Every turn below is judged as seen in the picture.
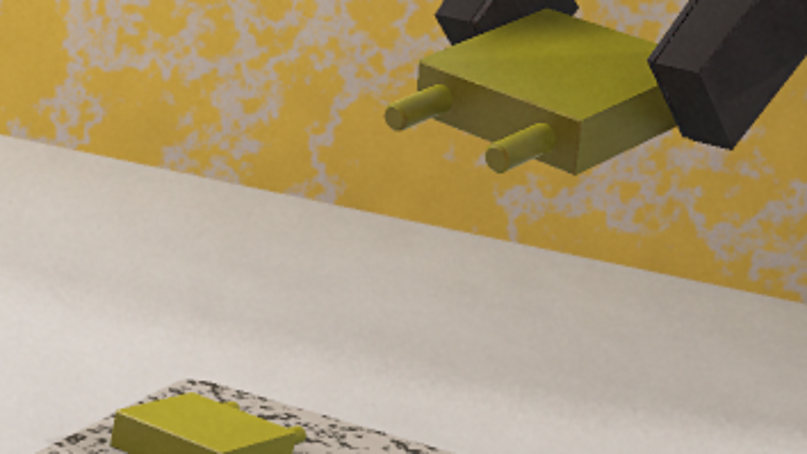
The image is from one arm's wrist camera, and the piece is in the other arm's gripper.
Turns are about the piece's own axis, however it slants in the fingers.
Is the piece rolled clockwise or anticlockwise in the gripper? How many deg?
5.7° clockwise
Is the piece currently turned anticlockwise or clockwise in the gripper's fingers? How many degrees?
5.7° clockwise
